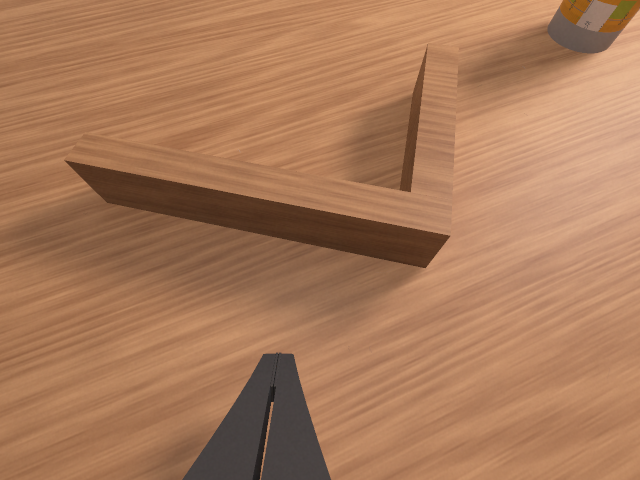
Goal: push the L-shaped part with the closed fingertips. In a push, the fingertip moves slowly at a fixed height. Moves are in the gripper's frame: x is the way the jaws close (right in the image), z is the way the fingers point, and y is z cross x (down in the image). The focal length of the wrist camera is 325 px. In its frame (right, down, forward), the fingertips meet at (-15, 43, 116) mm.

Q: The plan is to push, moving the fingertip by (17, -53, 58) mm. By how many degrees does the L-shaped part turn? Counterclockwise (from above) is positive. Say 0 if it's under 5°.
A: 0

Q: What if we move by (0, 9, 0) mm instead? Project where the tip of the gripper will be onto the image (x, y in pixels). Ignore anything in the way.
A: (280, 380)

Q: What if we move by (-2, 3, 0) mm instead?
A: (274, 366)
